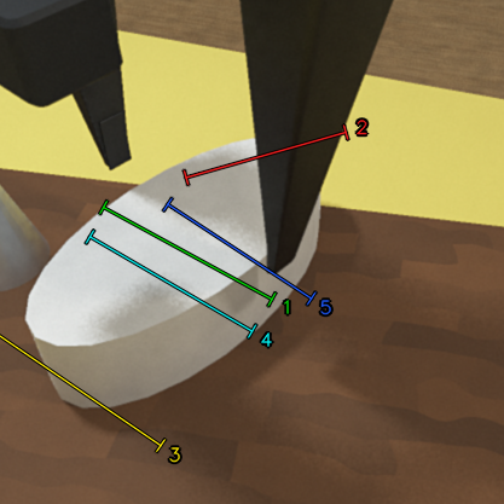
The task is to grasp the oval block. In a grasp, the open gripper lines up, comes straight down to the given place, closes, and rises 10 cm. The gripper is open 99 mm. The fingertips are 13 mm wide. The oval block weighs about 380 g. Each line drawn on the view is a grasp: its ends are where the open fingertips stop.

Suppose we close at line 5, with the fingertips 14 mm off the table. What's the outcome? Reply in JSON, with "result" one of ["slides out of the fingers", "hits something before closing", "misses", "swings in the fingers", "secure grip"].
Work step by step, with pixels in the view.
Open fingertips: (167, 204) and (311, 298)
Way in: clear.
The fingers overlap it by 27 mm from their tips.
Width at the pads: 75 mm
Once gripped, the pads press on it head-on.
Weight: about 380 g
Center of mass: (194, 257), 22 mm horizontally from the middle of where it's gripped
The pads can hold that.
Answer: {"result": "secure grip"}
